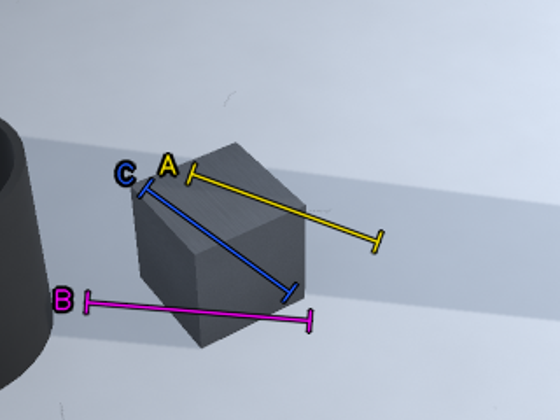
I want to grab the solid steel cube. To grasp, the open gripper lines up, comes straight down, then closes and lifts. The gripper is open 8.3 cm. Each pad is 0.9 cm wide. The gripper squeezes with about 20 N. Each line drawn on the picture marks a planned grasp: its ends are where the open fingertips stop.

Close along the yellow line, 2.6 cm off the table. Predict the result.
It slips out as the fingers close.
